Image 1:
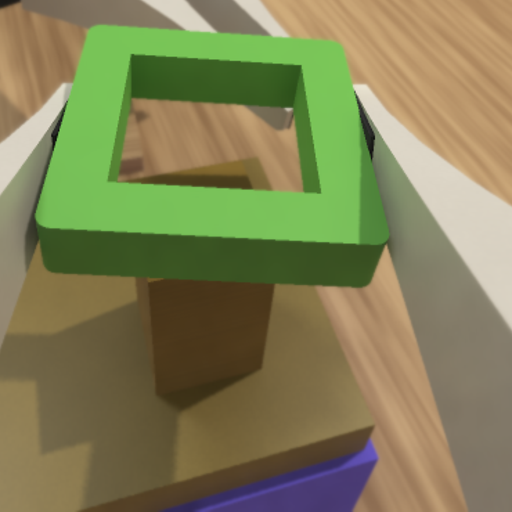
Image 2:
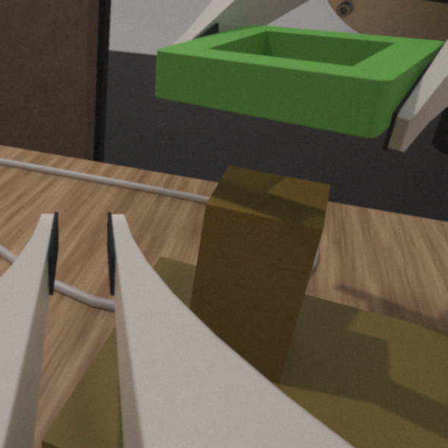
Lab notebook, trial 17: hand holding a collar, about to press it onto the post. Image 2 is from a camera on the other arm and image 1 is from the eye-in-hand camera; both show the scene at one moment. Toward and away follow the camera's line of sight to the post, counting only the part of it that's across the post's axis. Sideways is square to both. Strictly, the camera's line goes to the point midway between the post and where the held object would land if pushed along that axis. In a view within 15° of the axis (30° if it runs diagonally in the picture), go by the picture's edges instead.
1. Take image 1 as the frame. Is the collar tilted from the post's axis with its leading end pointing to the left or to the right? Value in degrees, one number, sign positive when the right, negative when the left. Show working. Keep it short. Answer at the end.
Leading end at (211, 161)
10 mm back along its center line: (216, 116)
If it were straight, that would be at (213, 117)
The difference has a component of 2.9 px to the right
At about 6.37 px/mm, that's 2.9 / 6.37 = 0.5 mm
Its tail end leans asin(0.5 / 10) = 3° that way, so its leading end points to the left
=> -3

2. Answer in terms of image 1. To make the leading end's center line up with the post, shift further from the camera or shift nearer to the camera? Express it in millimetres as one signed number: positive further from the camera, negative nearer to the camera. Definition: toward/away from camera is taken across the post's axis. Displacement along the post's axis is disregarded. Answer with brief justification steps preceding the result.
Image 1: leading end at (211, 161), post at (199, 215)
Image 2: leading end at (294, 91), post at (270, 193)
Let g be the gap along the axis, d the offset away from image 1's camera, and s the offset to the right in image 1
s ≈ 2.0 mm
In image 1 it looks 8.9 mm out along the axis: 0.63 g + 0.78 d - 0.01 s = 8.9
In image 2 it looks 23.6 mm out along the axis: 0.91 g - 0.39 d + 0.13 s = 23.6
Solving: g = 22.7 mm, d = -6.9 mm
=> 6.9

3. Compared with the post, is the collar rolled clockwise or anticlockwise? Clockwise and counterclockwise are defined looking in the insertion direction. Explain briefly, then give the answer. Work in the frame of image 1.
Across its leading end, its midline runs from (70, 153) to (349, 169)
Matched to the post, that would run from (68, 181) to (339, 143)
So it's rolled about 16° clockwise
=> Clockwise

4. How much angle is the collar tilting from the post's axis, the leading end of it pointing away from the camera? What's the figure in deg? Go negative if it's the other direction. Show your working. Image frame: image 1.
If it were straight, the collar would be seen about 43° from end-on
It's seen about 44° from end-on
Its tail end leans 44 - 43 = 1° further from the camera, so its leading end points nearer to the camera
=> -1
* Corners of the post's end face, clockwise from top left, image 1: (125, 180), (241, 159), (279, 253), (148, 282)
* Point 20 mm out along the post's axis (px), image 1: (200, 143)
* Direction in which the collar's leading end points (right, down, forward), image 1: [-0.08, 0.77, 0.64]
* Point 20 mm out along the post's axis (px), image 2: (288, 111)
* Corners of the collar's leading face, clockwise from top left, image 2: (151, 97), (245, 62), (433, 86), (375, 140)
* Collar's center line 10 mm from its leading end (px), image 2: (302, 46)
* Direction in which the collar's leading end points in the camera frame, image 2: [0.02, 0.88, 0.48]
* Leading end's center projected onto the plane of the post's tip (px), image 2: (274, 182)
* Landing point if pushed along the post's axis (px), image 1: (208, 243)

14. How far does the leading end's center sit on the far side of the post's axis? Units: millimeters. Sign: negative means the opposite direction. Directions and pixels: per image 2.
7.1

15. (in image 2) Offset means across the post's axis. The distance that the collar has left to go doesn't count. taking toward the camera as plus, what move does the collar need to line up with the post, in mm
+7.1 mm
